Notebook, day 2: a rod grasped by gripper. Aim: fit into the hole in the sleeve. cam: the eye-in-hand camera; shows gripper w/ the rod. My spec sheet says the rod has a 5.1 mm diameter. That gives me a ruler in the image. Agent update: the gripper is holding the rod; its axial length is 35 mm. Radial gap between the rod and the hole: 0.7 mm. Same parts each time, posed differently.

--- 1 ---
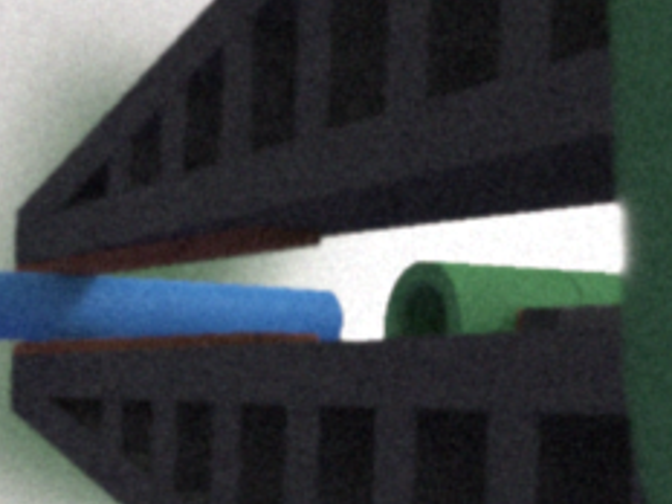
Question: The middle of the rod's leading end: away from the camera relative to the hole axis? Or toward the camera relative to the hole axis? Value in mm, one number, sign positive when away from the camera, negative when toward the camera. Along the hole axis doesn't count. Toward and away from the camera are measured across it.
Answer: 2.9
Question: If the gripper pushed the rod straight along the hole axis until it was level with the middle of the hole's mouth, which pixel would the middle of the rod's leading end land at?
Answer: (398, 325)

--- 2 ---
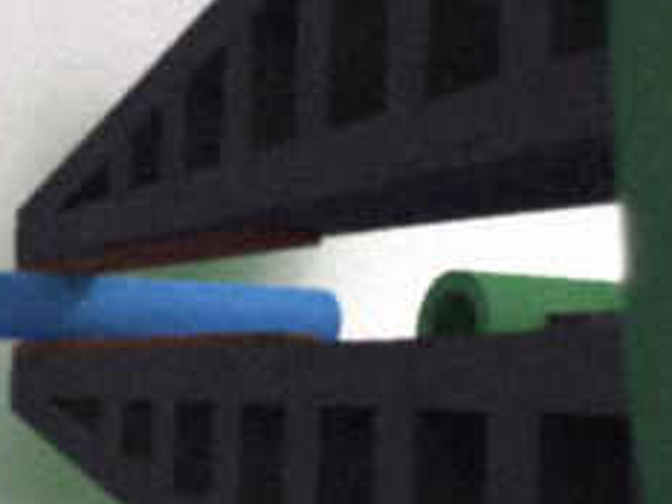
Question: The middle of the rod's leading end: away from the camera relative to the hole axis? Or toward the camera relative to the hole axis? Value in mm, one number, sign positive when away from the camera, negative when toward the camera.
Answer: 0.3
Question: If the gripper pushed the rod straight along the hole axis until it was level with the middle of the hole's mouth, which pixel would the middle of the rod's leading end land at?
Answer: (448, 329)

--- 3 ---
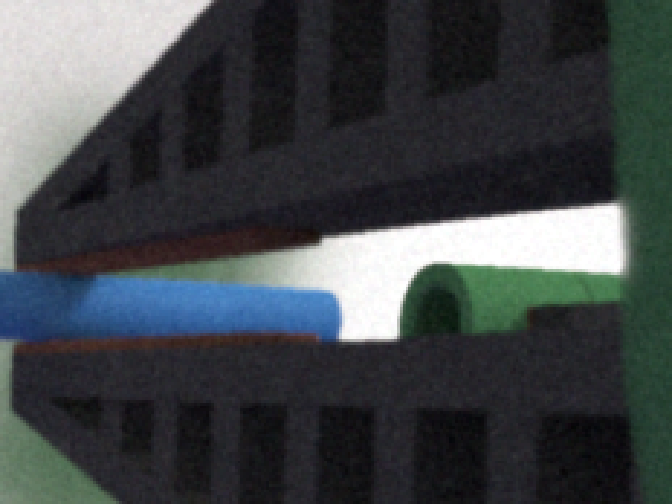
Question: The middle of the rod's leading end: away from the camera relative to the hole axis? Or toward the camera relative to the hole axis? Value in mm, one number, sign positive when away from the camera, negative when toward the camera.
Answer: 0.0
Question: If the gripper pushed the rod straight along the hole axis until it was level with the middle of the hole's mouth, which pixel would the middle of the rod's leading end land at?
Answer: (433, 326)

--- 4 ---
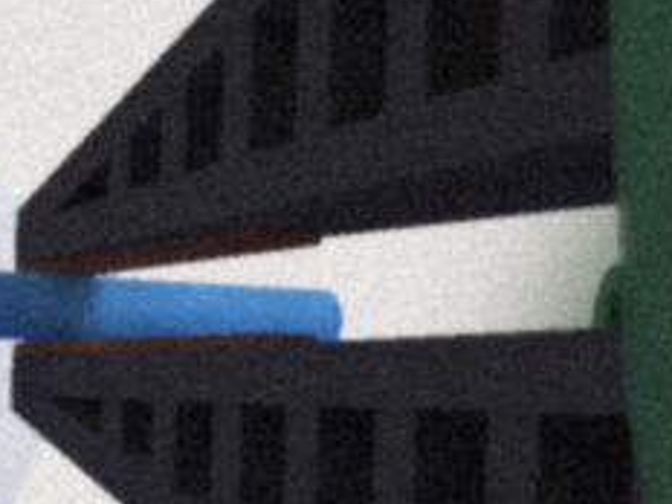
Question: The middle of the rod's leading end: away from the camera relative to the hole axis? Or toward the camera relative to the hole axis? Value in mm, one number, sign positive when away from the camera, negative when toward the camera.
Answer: 2.6
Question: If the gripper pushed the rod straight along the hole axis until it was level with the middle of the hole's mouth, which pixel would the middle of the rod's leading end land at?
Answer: (603, 332)

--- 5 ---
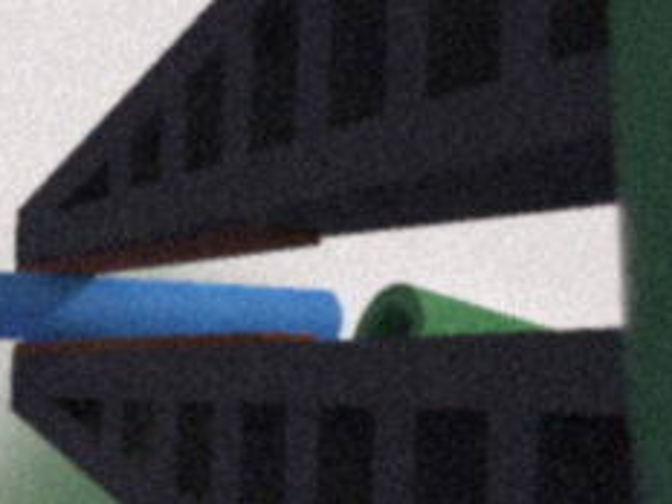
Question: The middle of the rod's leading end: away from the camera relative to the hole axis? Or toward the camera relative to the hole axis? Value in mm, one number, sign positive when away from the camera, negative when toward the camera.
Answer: -3.6
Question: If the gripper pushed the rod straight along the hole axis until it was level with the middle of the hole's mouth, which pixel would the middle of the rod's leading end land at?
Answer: (409, 345)

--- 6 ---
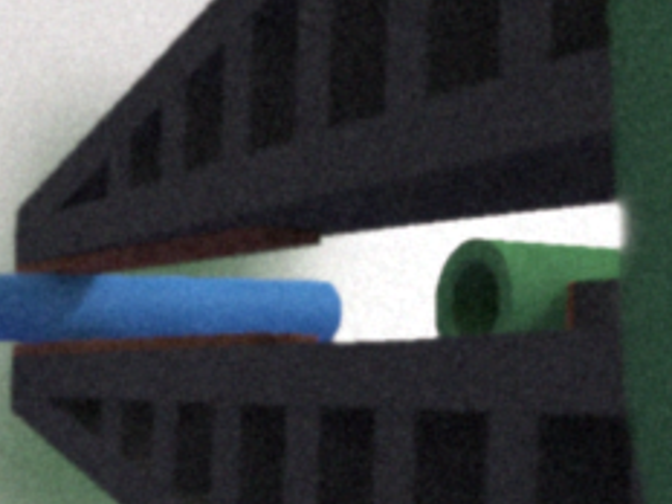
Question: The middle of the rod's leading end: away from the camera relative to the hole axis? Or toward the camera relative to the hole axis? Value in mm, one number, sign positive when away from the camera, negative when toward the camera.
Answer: 2.2
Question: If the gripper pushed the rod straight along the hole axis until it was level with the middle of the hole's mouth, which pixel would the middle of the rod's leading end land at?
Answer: (453, 319)

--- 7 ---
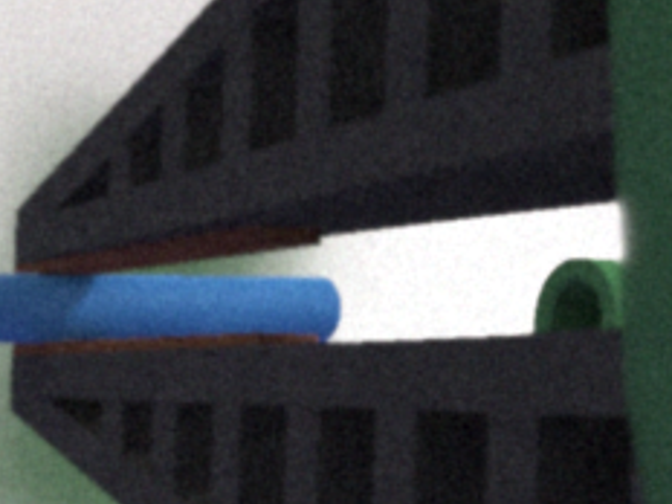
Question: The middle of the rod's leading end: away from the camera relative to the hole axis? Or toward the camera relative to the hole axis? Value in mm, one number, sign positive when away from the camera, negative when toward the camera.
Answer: 0.1
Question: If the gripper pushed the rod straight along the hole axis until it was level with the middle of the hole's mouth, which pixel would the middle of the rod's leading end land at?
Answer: (571, 322)

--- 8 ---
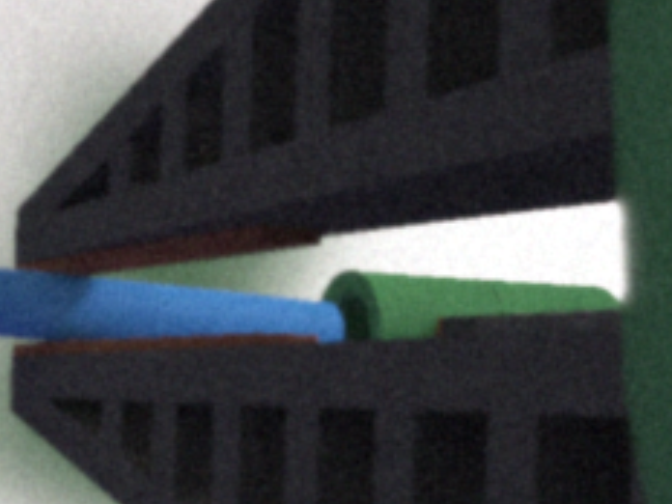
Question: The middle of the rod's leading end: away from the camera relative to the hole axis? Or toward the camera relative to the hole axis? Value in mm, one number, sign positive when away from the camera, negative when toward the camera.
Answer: -3.9
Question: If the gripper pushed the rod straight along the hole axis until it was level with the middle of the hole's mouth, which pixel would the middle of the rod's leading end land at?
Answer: (371, 336)
